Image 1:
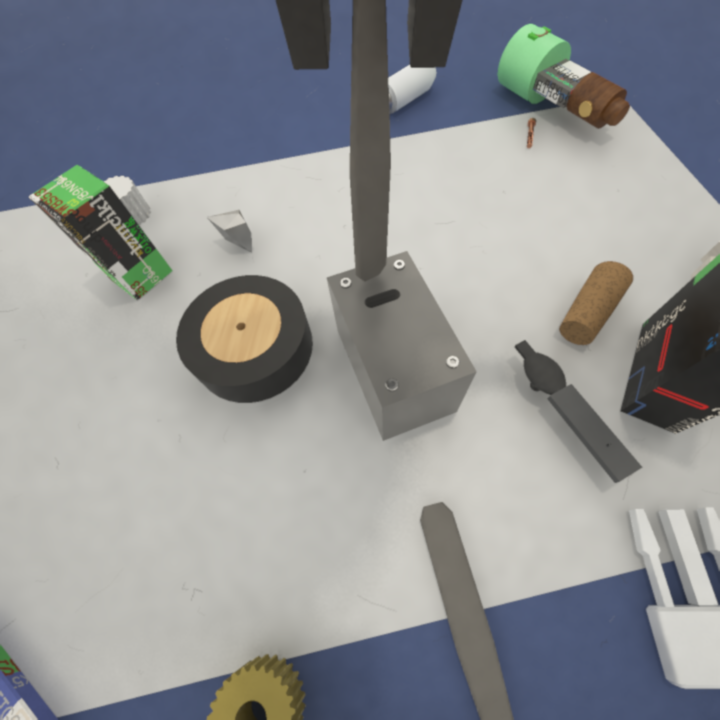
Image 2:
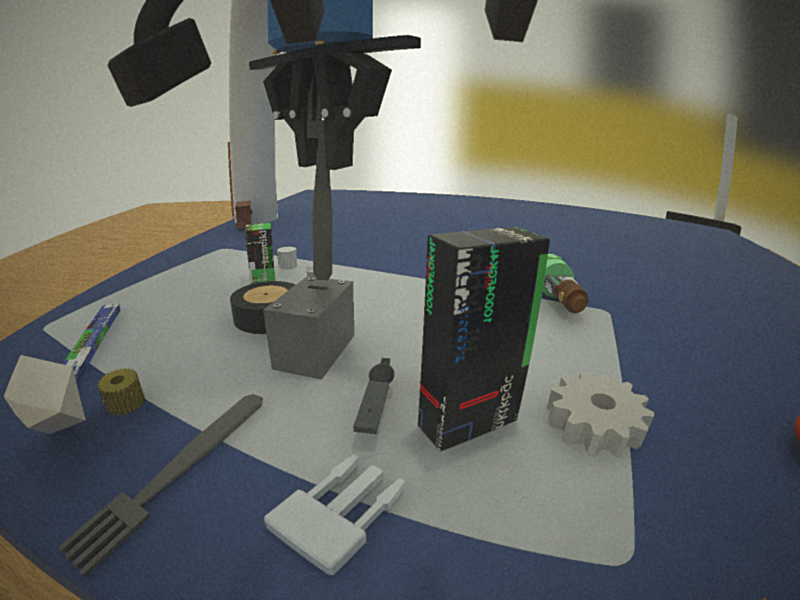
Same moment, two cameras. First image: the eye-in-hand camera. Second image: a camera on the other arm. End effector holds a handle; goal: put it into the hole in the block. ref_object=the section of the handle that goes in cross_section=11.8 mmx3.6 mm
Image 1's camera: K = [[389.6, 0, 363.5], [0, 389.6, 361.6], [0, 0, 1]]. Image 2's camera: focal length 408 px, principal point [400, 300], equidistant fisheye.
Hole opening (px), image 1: [382, 298]
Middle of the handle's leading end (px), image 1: [371, 275]
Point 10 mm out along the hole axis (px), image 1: [382, 279]
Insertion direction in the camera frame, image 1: [0.05, 0.45, 0.89]
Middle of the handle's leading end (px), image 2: [322, 279]
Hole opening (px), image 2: [317, 287]
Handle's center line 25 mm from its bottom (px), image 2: [322, 239]
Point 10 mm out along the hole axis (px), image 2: [316, 271]
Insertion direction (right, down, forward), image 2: [-0.02, 0.92, 0.40]
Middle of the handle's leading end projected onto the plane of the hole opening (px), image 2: [323, 282]
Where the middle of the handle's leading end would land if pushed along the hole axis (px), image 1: [371, 279]

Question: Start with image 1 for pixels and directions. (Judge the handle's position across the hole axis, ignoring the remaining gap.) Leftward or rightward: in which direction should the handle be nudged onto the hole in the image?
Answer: Rightward

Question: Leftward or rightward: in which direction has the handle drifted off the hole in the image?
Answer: Leftward

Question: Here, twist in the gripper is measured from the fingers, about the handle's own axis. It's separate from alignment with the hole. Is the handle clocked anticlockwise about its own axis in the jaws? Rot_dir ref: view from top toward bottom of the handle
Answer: Yes

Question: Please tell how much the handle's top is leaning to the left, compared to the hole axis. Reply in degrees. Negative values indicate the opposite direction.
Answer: -2

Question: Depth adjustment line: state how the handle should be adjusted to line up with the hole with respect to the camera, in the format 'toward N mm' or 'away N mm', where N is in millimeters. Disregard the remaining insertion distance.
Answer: toward 8.3 mm

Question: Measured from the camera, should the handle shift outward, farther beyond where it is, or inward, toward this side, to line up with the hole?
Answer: Inward

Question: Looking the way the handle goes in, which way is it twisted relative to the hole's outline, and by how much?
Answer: Counterclockwise, 10°

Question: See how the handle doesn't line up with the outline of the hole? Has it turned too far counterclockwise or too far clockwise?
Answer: counterclockwise
